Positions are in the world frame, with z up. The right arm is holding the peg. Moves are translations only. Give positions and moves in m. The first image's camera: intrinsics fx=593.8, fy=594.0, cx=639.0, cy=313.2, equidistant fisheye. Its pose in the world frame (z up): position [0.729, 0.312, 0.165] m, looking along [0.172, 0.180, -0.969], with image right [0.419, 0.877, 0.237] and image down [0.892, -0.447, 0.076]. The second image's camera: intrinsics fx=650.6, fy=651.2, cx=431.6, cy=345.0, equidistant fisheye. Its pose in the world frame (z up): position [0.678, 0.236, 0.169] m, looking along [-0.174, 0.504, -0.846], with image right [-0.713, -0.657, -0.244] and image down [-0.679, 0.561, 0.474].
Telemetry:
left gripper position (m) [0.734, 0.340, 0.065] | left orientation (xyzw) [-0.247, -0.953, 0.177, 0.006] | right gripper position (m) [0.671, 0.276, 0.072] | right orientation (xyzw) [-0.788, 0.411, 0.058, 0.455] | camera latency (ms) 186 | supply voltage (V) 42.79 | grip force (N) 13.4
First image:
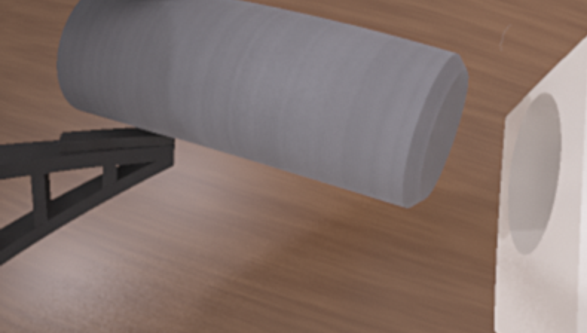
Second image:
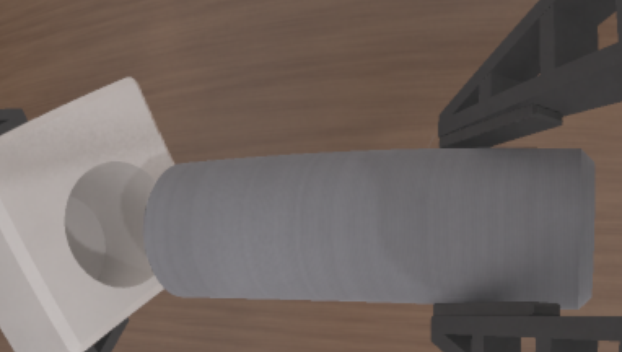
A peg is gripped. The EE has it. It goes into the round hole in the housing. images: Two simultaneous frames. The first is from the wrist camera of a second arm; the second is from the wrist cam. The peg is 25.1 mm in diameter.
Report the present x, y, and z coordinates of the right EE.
[0.671, 0.276, 0.072]

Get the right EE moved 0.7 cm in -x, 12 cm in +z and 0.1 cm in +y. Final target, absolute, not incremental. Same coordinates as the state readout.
[0.664, 0.277, 0.192]
